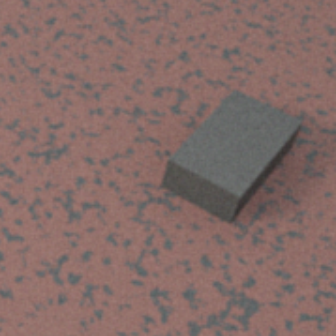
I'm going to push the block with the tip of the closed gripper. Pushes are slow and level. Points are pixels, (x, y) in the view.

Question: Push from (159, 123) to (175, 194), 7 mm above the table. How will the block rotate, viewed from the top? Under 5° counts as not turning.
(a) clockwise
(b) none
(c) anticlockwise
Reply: c

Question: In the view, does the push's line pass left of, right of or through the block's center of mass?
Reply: Left of it

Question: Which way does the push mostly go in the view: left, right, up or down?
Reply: down
